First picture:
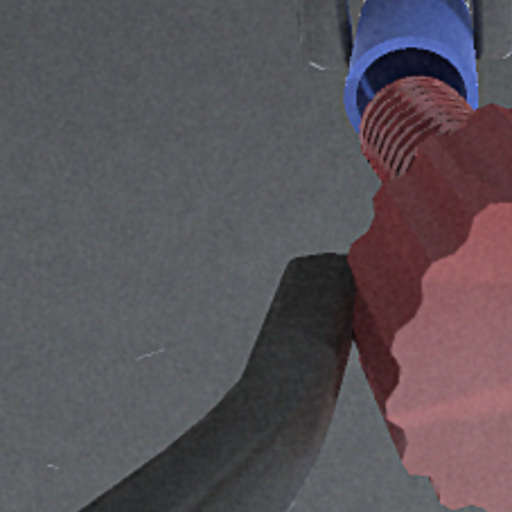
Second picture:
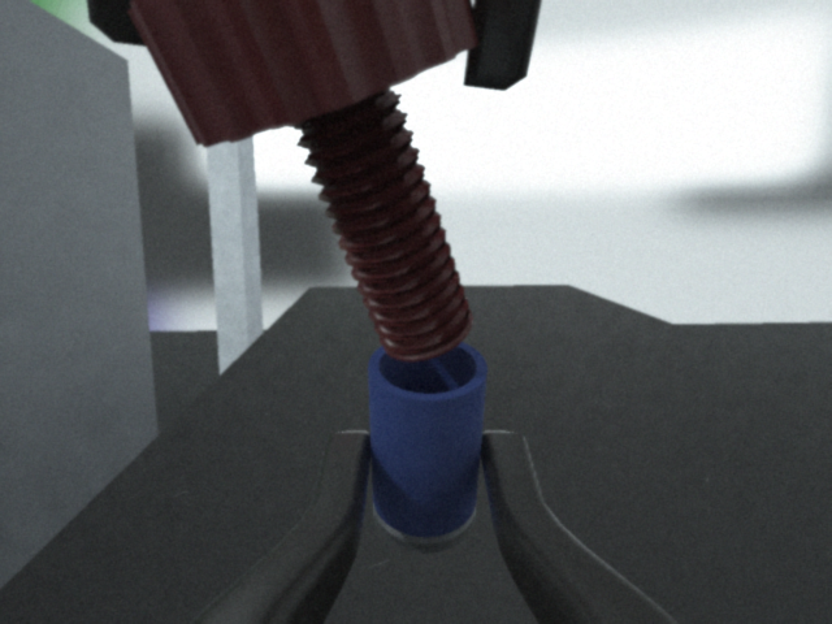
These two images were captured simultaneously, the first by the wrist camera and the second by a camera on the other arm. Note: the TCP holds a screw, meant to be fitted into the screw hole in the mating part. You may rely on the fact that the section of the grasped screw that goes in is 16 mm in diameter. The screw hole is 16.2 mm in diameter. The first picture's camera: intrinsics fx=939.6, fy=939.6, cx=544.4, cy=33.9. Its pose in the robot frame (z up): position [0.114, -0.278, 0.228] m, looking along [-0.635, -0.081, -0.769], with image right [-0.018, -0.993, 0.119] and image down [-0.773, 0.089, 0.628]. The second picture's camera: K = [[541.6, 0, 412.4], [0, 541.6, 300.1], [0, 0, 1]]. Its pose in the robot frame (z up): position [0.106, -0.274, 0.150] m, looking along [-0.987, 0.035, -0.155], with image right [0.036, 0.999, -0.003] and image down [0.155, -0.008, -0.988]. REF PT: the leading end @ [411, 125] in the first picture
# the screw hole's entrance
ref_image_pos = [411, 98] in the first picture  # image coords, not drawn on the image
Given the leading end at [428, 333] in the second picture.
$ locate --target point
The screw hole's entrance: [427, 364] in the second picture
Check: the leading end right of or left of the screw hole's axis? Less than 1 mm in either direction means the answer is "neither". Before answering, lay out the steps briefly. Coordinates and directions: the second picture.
Leading end at [428, 333], screw hole at [427, 364]
Gap along the axis ≈ 4.7 mm
Pushed straight in, it lands at [427, 358]
Its miss has a component of 0.1 px right
Scale that way ≈ 5.99 px/mm
Offset = 0.1 / 5.99 = 0.0 mm
Final answer: neither
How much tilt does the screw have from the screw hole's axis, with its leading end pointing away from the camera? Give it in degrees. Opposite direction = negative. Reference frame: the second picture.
4
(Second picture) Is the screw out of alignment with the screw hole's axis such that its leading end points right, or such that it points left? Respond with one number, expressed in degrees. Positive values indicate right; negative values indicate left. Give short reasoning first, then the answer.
Leading end at [428, 333]
30 mm back along its center line: [364, 161]
If it were straight, that would be at [432, 147]
The difference has a component of 67.8 px left
At about 7.15 px/mm, that's 67.8 / 7.15 = 9.5 mm
Its rear end leans asin(9.5 / 30) = 18° that way, so its leading end points right
Final answer: 18
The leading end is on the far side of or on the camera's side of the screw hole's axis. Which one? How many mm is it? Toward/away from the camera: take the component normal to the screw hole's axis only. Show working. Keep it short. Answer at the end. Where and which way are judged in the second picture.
The second picture: leading end at [428, 333], screw hole at [427, 364]
The first picture: leading end at [411, 125], screw hole at [411, 98]
Let g be the gap along the axis, d the offset away from the second picture's camera, and s the offset to the right in the second picture
s ≈ 0.0 mm
In the second picture it looks 5.1 mm out along the axis: 0.84 g + 0.54 d = 5.1
In the first picture it looks 3.9 mm out along the axis: 0.43 g + 0.9 d + 0.07 s = 3.9
Solving: g = 4.7 mm, d = 2.1 mm
Final answer: far side, 2.1 mm
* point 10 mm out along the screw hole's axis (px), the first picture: [410, 129]
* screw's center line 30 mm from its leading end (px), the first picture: [488, 220]
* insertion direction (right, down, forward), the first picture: [-0.11, -0.37, 0.92]
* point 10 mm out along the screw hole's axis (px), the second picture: [428, 310]
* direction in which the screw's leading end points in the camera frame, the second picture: [0.31, 0.83, 0.47]
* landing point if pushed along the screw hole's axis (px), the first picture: [412, 110]
